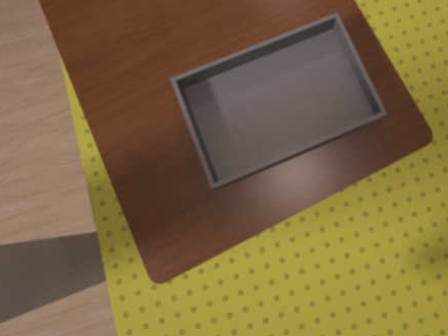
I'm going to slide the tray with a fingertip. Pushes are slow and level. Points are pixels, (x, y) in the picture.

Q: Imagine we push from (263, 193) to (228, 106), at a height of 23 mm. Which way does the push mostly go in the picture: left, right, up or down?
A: up

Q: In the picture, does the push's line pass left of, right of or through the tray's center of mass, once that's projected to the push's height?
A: Left of it

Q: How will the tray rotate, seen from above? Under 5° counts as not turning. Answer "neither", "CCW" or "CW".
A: CW
